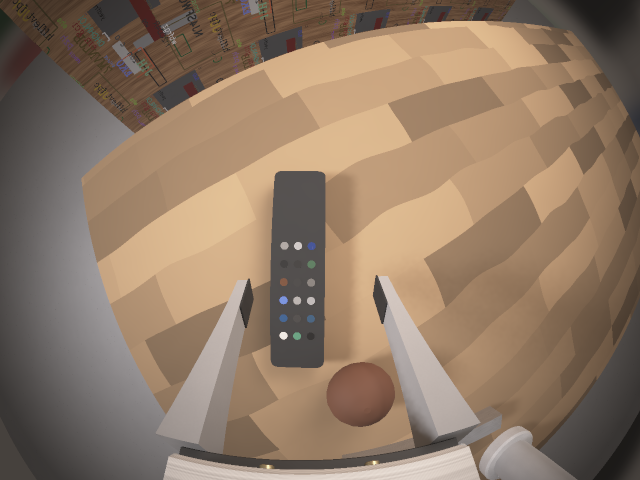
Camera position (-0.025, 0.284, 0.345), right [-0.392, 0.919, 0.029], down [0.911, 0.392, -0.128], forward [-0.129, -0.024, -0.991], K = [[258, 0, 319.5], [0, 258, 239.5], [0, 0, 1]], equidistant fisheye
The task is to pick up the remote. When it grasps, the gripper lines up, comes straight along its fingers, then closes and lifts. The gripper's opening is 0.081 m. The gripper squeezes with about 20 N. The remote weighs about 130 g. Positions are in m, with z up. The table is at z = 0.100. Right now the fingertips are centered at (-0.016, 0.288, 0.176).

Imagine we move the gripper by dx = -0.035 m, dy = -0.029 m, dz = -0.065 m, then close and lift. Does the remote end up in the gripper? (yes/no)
yes

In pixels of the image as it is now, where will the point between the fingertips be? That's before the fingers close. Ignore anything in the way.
(298, 236)

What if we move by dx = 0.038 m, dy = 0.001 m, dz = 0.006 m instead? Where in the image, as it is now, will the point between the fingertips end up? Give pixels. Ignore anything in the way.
(291, 342)

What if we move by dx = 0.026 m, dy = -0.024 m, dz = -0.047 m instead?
(274, 301)

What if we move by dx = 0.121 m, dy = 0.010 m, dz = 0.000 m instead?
(262, 435)

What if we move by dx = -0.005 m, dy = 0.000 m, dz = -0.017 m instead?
(315, 280)

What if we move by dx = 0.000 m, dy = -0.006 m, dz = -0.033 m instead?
(305, 282)

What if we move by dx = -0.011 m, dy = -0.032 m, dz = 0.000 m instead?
(275, 253)

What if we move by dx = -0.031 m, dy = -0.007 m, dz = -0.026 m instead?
(320, 244)

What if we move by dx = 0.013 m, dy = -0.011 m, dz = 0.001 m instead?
(290, 299)
